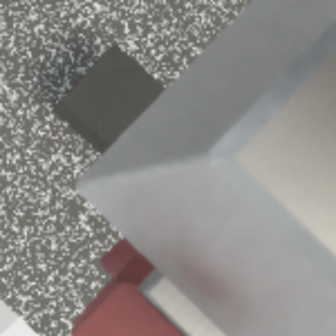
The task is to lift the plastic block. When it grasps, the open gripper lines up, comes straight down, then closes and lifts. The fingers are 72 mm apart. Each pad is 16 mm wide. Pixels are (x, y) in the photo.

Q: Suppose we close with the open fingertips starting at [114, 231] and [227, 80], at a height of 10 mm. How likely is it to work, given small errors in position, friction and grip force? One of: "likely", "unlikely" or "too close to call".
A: too close to call
